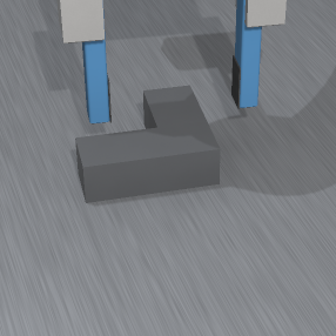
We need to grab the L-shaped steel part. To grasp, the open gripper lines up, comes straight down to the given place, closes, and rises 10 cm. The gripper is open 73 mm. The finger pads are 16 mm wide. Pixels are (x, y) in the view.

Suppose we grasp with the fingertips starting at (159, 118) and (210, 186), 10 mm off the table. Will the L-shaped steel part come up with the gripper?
No.
